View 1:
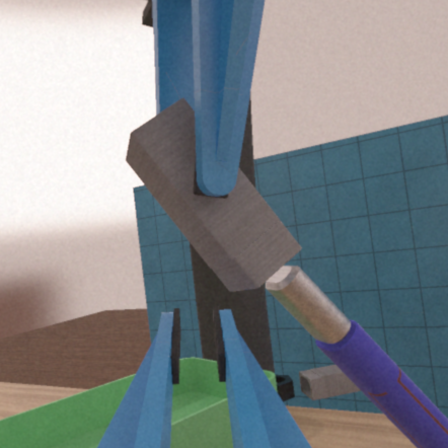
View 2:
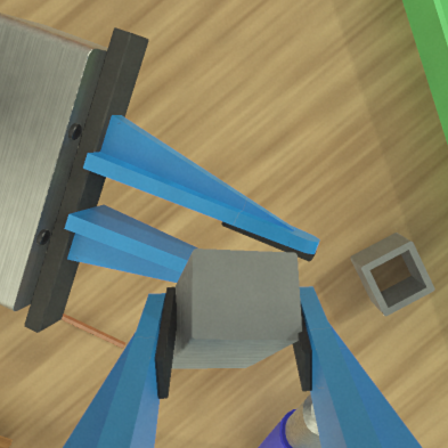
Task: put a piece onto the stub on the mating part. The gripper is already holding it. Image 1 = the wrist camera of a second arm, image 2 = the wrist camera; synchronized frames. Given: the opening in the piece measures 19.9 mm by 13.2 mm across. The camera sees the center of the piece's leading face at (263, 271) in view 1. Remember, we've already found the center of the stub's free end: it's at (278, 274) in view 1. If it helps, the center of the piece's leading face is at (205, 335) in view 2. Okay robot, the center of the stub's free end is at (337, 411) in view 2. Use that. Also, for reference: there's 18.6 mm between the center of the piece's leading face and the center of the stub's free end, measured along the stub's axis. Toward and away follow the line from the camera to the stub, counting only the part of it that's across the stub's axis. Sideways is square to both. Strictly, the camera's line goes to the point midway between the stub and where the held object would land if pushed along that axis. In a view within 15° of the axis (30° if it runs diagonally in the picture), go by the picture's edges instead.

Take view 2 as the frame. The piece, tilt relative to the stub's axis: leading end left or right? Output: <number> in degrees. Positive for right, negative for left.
-10
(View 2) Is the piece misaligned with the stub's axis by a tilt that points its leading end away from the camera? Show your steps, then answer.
Leading end at (205, 335)
30 mm back along its center line: (227, 313)
If it were straight, that would be at (213, 295)
The difference has a component of 7.1 px towards the camera
At about 4.28 px/mm, that's 7.1 / 4.28 = 1.7 mm
Its tail end leans asin(1.7 / 30) = 3° that way, so its leading end points away from the camera
Answer: Yes
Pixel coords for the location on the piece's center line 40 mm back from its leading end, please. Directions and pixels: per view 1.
(174, 158)
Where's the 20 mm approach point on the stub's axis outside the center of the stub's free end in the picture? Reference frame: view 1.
(243, 237)
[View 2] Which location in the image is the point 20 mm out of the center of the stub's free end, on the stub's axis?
(355, 395)
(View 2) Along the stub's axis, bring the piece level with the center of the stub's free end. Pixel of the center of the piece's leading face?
(201, 355)
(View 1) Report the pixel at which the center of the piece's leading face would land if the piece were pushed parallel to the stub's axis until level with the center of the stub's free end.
(307, 316)
